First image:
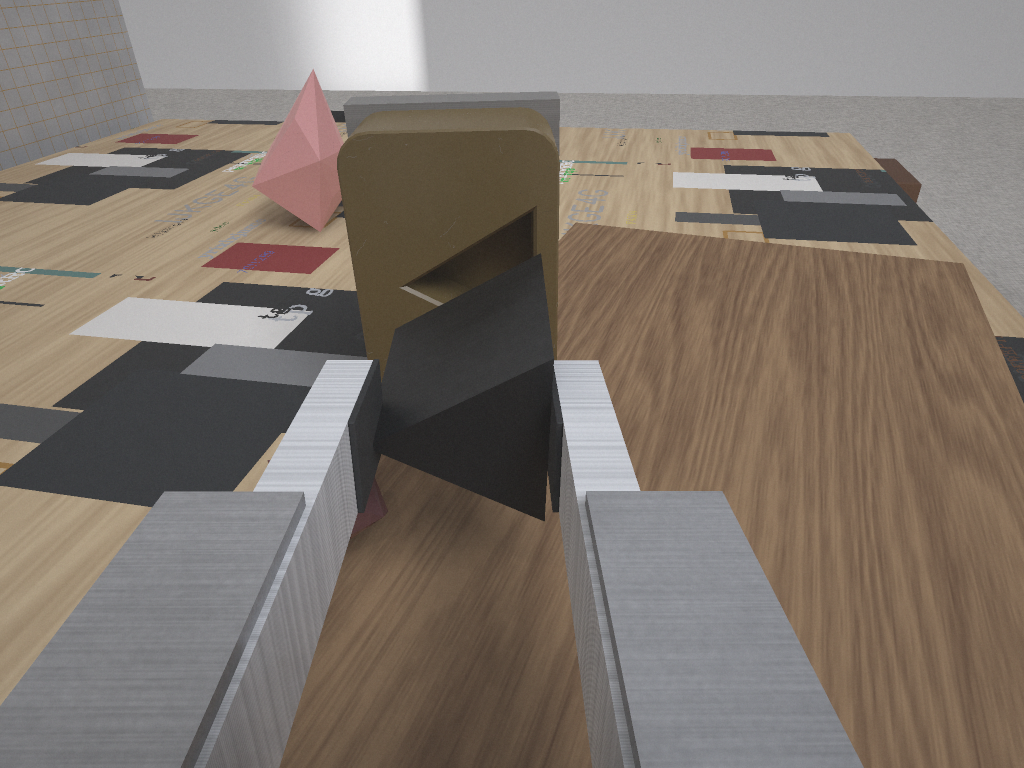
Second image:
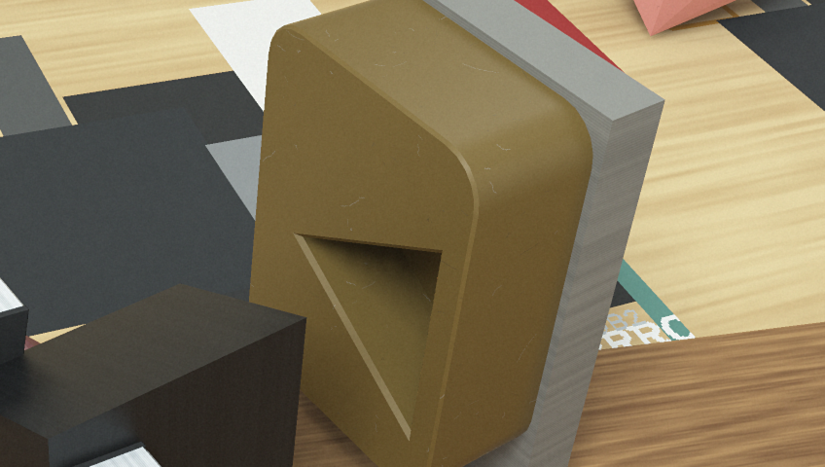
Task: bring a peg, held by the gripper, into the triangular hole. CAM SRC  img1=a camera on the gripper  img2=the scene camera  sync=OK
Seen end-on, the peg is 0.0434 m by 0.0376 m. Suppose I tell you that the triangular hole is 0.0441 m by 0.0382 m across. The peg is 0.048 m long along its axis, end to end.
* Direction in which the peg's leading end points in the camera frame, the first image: [-0.02, -0.57, 0.82]
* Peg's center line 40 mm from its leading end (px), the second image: [58, 458]
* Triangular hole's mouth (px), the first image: [491, 285]
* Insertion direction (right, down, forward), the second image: [0.76, -0.31, 0.57]
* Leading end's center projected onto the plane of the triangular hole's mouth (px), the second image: [378, 309]
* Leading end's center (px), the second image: [256, 363]
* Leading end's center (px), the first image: [490, 329]
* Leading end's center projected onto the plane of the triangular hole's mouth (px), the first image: [491, 285]
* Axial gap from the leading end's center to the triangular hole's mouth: 28.3 mm
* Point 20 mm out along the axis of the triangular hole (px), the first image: [490, 315]
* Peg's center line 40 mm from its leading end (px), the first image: [488, 423]
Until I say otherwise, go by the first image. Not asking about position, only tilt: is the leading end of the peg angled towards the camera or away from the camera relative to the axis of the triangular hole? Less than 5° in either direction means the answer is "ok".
ok
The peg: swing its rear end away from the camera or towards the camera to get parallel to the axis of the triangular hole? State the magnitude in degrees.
Towards, 2.5°
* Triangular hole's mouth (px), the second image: [378, 309]
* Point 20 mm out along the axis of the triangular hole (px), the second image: [294, 346]
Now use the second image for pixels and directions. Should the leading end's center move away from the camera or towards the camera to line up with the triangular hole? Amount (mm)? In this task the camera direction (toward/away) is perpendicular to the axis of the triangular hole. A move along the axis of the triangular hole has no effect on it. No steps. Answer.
Away, 0.1 mm
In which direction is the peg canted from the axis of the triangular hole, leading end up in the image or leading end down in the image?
Up
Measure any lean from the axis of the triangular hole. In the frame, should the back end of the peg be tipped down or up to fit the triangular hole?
up
